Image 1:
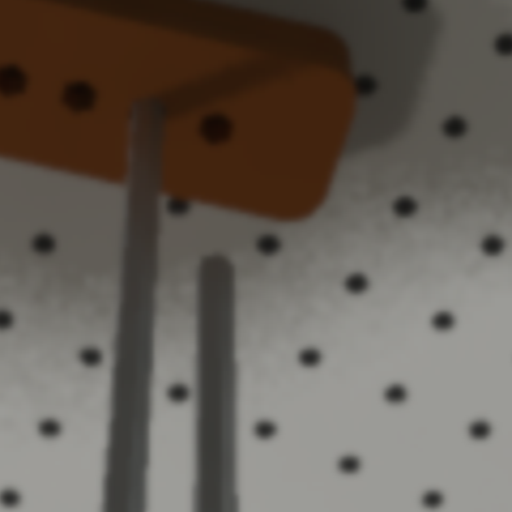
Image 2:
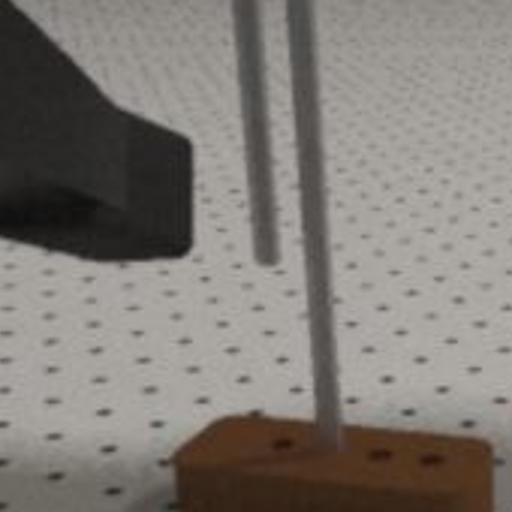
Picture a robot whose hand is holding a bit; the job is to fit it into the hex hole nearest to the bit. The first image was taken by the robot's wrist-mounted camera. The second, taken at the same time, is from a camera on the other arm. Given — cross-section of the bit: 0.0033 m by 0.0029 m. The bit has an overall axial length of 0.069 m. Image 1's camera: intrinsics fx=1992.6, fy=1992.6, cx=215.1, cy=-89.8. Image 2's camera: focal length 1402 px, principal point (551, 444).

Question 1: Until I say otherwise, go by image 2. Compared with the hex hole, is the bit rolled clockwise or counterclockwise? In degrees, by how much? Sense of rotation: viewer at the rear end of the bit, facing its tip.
Hard to tell from this view: probably between 19° clockwise and 14° counterclockwise. I'd look again from closer, or from another side.
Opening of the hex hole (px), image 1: (216, 128)
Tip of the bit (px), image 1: (215, 267)
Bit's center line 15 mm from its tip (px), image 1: (215, 372)
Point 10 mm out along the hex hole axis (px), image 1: (216, 182)
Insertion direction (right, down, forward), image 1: [0.00, -0.39, 0.92]
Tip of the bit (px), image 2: (268, 263)
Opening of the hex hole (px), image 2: (281, 444)
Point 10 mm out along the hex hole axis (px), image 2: (275, 371)
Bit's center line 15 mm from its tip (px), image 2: (257, 140)
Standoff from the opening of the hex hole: 24.1 mm
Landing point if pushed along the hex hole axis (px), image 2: (283, 444)
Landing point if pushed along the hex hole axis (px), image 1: (214, 129)
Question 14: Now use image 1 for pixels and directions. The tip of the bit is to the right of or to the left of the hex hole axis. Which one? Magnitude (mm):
0.1 mm left
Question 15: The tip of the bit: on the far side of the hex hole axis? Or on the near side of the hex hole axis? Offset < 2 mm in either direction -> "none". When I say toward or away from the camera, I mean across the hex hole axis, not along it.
none
